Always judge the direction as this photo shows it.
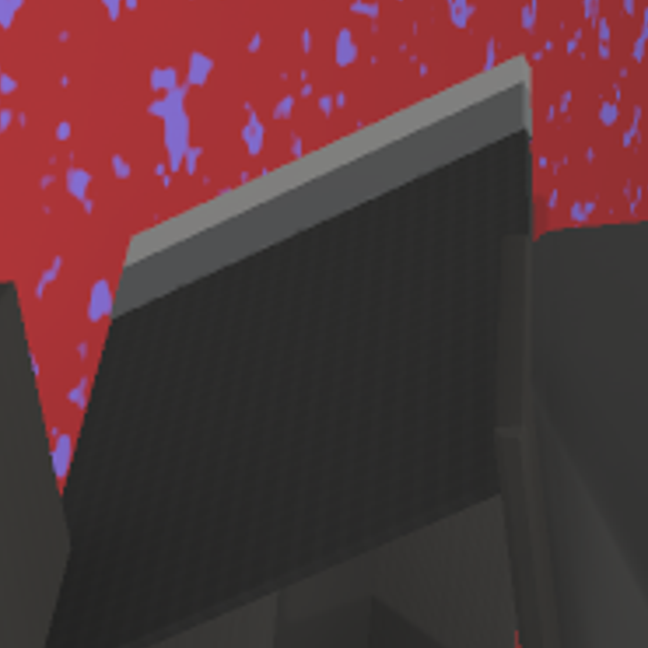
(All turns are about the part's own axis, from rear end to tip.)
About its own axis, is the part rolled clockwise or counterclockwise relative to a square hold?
Counterclockwise
